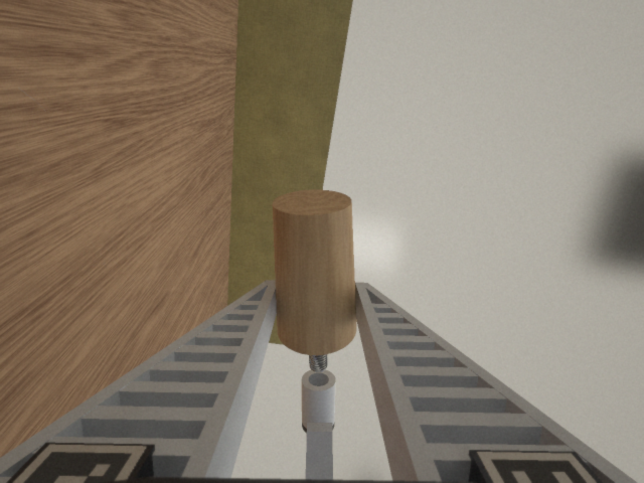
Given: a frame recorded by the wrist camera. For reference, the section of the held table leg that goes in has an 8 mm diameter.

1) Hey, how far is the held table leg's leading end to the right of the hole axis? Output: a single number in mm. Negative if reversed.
-0.1
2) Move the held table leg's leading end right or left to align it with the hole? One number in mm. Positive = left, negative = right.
-0.1
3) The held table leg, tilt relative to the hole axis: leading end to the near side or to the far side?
far side
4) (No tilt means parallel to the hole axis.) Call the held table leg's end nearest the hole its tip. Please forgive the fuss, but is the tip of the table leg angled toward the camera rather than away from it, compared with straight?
No
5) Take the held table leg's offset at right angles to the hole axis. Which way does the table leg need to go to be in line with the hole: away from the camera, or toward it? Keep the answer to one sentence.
It needs to go away from the camera.
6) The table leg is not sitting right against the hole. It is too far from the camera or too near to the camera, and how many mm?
Too near to the camera, by 5.3 mm.
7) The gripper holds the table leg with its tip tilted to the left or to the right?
The tip is tilted to the right.
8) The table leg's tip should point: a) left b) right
a
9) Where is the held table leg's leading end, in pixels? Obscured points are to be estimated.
(318, 365)
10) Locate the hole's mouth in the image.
(318, 379)
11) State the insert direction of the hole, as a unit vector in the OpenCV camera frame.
[-0.01, 0.96, 0.27]
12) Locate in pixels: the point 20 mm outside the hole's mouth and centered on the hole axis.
(319, 340)
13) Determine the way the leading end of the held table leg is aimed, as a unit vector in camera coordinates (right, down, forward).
[0.02, 0.91, 0.42]
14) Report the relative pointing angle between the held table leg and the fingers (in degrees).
78
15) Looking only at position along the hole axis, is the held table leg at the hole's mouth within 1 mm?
no
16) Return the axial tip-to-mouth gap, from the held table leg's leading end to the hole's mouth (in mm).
10.8
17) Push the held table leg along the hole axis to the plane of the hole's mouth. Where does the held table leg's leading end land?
(318, 387)
